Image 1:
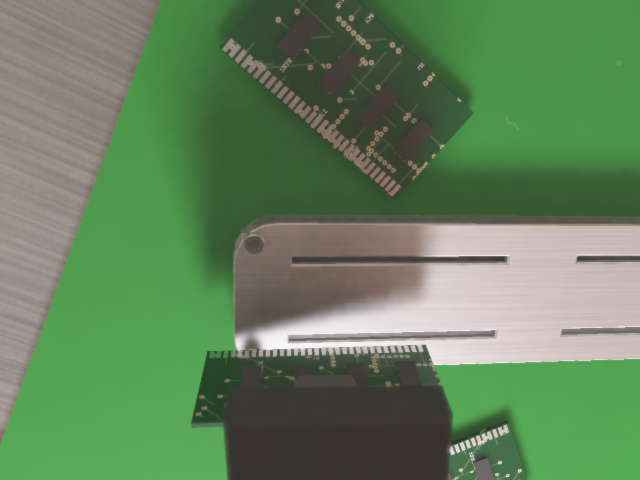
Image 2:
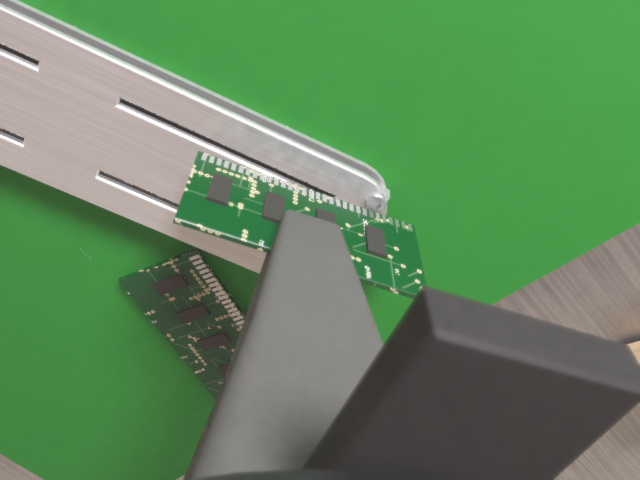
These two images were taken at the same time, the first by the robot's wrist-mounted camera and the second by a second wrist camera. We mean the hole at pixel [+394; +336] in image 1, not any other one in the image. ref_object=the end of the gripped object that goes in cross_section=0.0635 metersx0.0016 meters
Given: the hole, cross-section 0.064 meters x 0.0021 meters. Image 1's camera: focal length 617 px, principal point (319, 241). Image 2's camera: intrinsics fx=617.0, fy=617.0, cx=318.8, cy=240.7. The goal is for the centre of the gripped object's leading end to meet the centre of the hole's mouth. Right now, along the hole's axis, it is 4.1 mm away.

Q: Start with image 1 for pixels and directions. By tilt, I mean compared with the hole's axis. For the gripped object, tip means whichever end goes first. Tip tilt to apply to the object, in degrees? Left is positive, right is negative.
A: +5°
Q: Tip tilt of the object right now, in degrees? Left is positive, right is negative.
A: -5°
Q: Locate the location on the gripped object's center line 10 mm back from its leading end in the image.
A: (318, 369)
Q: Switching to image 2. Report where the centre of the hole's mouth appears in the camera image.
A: (229, 152)
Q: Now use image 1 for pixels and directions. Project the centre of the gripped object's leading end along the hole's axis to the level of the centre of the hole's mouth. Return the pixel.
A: (315, 342)
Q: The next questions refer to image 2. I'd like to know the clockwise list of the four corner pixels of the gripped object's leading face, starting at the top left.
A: (202, 151), (410, 223), (407, 227), (200, 156)
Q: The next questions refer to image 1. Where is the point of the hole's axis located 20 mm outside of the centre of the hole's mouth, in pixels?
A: (413, 372)
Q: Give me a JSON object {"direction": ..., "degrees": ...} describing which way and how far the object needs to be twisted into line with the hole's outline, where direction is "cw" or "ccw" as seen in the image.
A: {"direction": "cw", "degrees": 3}
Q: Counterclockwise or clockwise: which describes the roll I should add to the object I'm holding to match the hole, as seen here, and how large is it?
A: Clockwise, 3°.
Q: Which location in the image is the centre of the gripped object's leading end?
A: (317, 349)
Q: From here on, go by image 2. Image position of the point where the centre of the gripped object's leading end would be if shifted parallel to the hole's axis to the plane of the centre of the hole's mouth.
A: (310, 184)
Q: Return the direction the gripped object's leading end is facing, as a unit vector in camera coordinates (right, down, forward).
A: [0.01, -0.58, 0.81]
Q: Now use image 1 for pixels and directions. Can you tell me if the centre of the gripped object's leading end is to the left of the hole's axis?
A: yes
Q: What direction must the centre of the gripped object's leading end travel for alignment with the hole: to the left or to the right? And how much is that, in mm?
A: right, 23 mm
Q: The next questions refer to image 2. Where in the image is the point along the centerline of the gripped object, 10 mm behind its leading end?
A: (308, 211)
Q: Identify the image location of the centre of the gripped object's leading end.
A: (309, 191)
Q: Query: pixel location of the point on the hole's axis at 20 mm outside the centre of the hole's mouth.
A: (212, 188)
